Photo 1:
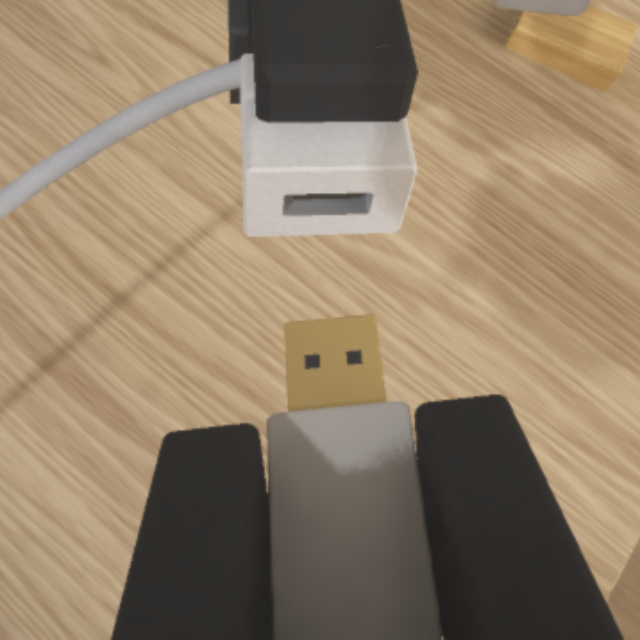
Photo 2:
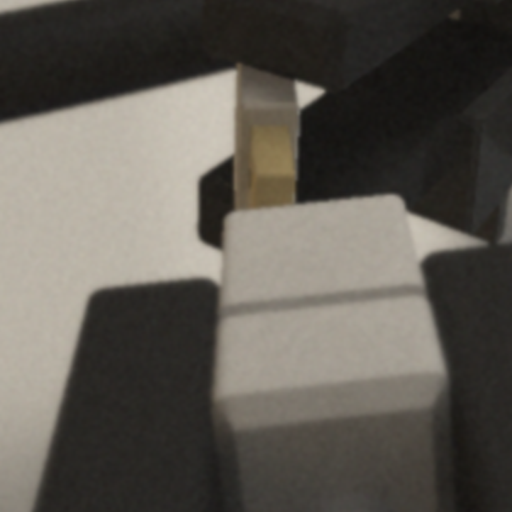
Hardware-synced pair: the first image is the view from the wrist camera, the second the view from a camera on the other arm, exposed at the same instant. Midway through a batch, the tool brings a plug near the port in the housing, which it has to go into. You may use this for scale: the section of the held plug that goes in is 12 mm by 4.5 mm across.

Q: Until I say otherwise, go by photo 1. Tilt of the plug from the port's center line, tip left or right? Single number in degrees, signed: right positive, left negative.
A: 1

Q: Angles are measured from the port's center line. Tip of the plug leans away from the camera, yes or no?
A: No

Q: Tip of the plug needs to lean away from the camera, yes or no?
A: Yes

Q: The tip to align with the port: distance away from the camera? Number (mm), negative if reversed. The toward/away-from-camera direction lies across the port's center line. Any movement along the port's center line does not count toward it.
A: -4.5

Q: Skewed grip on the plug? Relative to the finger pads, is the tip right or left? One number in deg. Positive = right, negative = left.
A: 1

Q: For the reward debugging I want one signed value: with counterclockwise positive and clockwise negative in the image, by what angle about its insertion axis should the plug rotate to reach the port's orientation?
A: -8°

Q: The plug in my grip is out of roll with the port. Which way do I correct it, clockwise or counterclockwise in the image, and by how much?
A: Clockwise, by 8°.

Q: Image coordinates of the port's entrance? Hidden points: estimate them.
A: (327, 204)

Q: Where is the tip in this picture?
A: (330, 324)

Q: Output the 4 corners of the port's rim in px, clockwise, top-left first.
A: (283, 194), (374, 192), (369, 214), (282, 216)

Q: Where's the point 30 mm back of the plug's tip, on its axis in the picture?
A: (352, 584)

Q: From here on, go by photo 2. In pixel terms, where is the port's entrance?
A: (323, 313)

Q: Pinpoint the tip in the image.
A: (272, 226)

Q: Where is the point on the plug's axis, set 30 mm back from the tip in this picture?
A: (261, 103)

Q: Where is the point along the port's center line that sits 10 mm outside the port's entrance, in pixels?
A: (317, 249)

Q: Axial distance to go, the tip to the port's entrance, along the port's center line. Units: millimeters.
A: 16.2 mm

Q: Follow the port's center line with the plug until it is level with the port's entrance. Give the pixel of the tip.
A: (273, 326)

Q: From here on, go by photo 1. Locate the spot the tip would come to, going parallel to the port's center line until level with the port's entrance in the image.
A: (319, 223)
